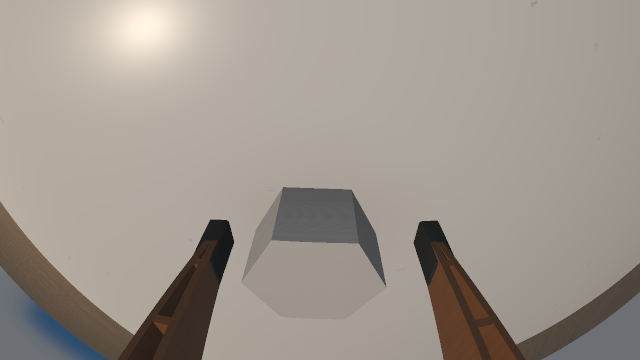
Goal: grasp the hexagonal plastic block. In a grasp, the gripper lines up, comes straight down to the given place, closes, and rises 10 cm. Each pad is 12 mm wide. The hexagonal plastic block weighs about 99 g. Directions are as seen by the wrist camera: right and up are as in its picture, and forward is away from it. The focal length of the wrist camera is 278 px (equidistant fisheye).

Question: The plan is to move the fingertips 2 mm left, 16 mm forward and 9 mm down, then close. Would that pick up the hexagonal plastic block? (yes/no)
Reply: yes

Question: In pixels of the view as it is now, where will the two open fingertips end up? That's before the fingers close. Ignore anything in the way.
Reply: (237, 243) and (400, 245)

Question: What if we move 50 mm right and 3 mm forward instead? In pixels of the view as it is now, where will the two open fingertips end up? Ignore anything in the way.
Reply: (341, 232) and (499, 226)
